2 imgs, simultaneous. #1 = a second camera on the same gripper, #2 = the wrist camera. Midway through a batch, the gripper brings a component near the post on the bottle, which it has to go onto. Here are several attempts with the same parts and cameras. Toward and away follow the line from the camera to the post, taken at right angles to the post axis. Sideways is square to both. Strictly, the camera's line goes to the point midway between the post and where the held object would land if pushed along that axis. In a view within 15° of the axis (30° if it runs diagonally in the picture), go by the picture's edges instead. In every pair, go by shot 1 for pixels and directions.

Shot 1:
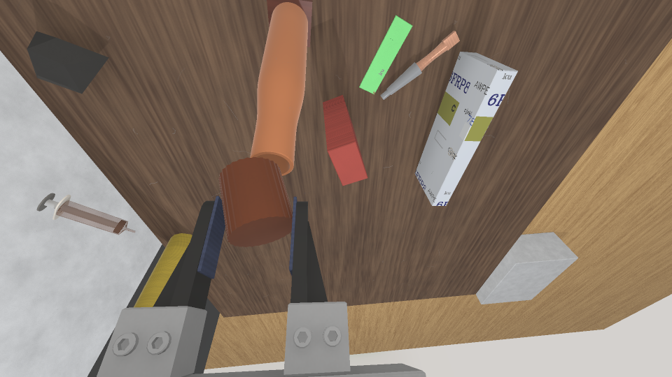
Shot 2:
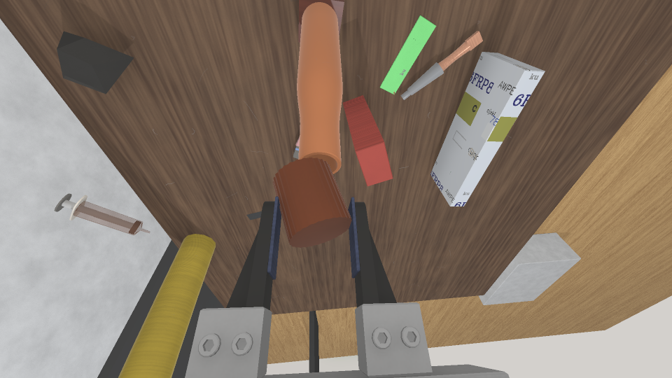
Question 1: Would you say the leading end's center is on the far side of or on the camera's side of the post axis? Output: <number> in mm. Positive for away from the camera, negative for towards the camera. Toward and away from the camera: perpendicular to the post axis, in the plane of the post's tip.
-0.7

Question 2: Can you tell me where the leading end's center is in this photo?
[251, 176]

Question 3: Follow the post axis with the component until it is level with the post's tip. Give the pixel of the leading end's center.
[253, 161]

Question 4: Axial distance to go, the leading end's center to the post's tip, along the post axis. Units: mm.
7.8 mm

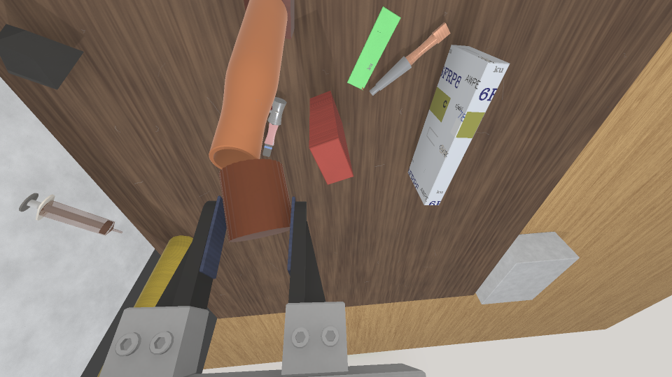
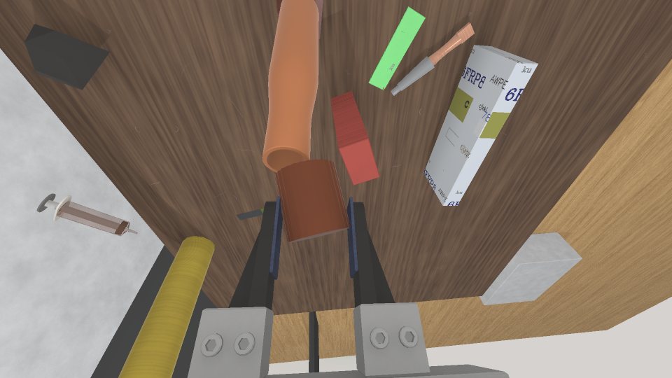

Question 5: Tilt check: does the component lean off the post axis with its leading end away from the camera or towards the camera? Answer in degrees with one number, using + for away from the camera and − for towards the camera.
-12

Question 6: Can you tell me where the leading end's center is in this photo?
[252, 170]

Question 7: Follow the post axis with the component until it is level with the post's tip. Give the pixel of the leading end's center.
[253, 161]

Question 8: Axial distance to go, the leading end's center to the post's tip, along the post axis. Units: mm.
4.6 mm

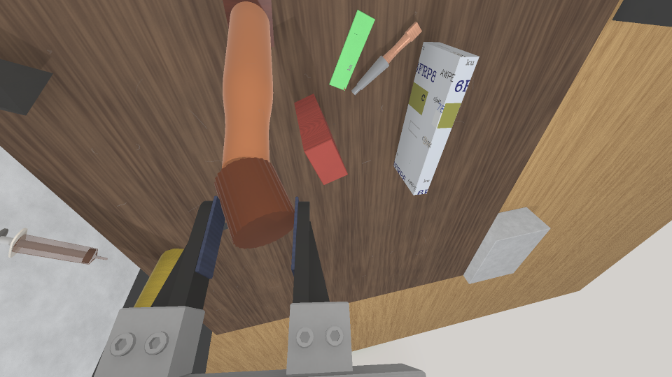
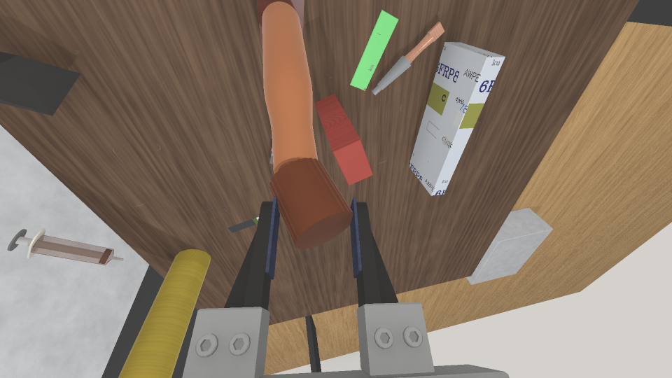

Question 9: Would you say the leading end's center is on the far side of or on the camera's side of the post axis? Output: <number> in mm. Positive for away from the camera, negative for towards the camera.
-0.2

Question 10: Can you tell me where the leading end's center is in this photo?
[246, 178]

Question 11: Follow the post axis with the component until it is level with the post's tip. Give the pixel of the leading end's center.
[246, 170]

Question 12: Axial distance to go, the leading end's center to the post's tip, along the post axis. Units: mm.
4.0 mm

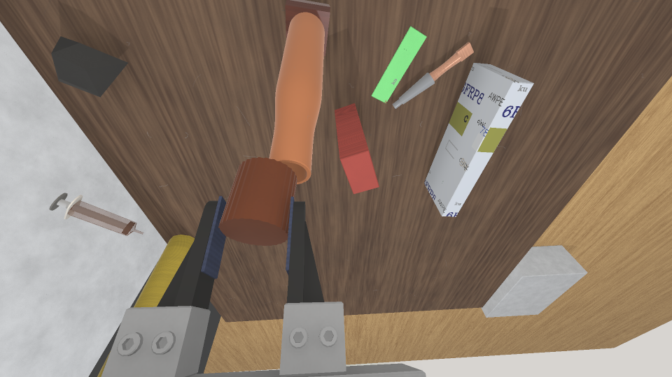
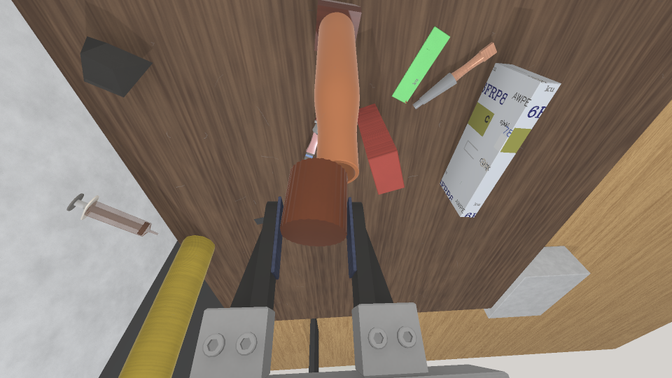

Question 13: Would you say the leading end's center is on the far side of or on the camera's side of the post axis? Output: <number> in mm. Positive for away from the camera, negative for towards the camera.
-0.9

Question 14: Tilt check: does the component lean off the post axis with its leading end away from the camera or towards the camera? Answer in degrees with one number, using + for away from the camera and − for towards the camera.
1

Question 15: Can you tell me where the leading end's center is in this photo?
[268, 176]

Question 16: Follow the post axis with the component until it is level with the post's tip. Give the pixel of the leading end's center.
[269, 168]

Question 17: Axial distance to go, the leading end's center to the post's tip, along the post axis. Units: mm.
3.9 mm

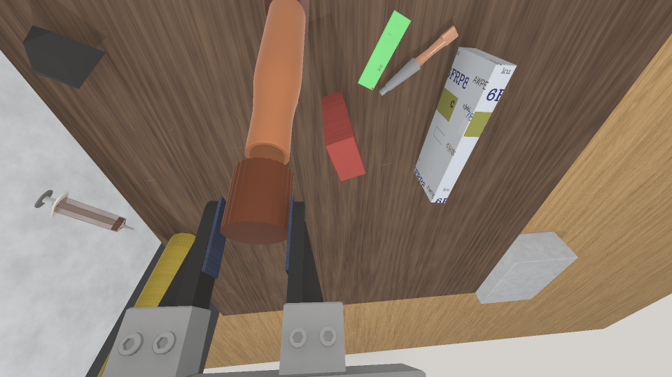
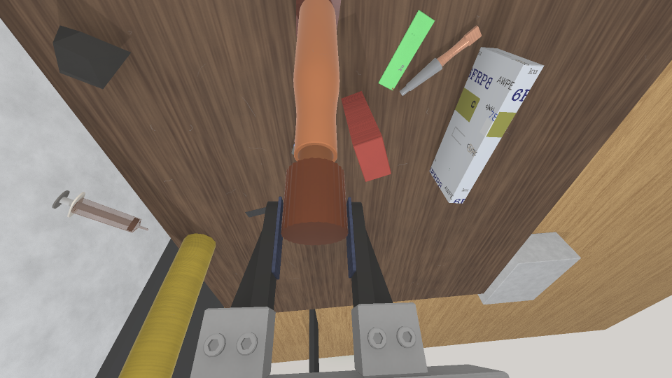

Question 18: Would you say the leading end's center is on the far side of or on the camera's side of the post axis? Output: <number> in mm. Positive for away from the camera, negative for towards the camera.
0.0

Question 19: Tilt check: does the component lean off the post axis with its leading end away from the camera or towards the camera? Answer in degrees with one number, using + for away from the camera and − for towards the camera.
0

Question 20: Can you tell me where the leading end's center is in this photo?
[264, 175]

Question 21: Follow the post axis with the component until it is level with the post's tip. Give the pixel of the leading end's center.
[267, 156]

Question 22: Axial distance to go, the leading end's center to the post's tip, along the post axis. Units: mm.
10.0 mm

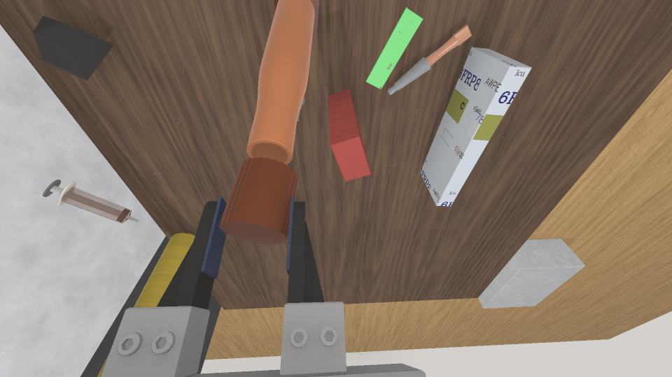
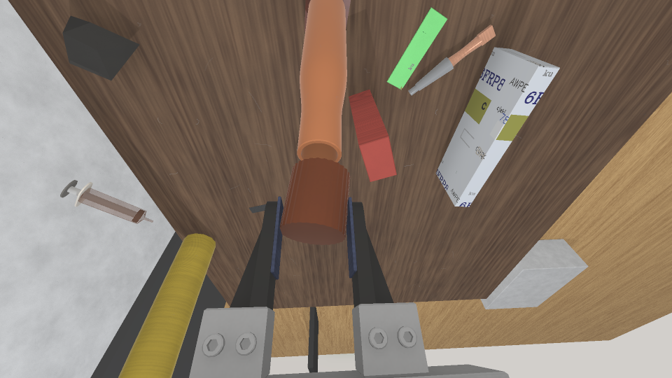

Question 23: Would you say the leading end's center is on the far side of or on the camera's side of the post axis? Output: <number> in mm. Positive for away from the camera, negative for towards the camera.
1.7

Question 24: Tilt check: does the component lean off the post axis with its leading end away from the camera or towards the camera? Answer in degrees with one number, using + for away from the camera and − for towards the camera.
-2

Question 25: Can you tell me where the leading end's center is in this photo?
[270, 174]

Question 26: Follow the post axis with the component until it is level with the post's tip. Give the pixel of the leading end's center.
[273, 157]

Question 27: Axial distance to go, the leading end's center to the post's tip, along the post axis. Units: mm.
8.9 mm
